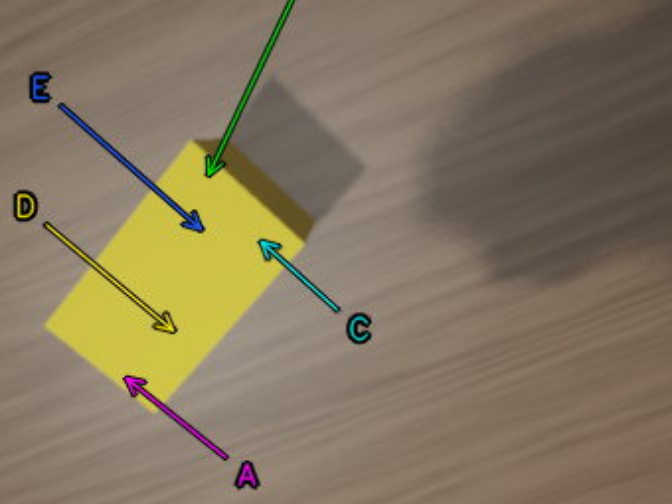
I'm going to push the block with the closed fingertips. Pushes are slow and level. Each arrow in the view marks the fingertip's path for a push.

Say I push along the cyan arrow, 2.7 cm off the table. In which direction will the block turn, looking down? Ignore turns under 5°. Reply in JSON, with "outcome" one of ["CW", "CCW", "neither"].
{"outcome": "CCW"}
